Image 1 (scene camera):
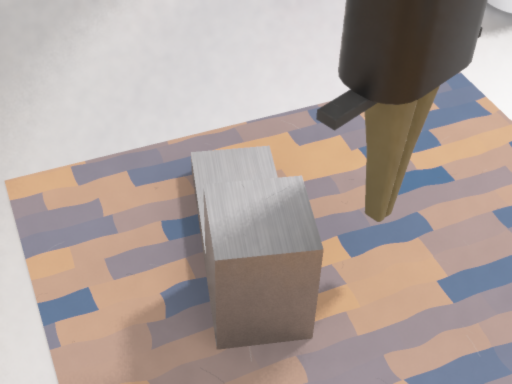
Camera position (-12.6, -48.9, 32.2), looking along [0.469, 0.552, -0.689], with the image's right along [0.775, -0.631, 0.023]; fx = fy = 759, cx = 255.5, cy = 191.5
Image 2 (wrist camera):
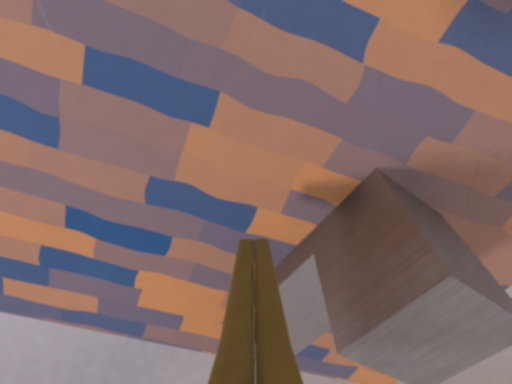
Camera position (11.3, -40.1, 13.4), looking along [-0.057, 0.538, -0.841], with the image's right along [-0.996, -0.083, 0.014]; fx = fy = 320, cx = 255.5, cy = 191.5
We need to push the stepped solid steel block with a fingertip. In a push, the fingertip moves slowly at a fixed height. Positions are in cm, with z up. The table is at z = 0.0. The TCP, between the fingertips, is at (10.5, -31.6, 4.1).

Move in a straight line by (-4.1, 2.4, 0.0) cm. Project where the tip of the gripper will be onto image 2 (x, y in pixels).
(343, 293)

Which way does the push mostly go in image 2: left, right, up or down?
right

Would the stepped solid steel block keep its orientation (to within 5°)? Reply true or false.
true

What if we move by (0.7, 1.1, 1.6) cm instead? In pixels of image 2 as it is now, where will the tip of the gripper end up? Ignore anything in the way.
(233, 298)

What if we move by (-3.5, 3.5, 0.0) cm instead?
(325, 309)

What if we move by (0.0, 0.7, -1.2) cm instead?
(252, 239)

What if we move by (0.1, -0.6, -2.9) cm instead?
(252, 192)

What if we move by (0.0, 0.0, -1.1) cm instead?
(253, 229)

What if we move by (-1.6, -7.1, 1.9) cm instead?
(352, 69)
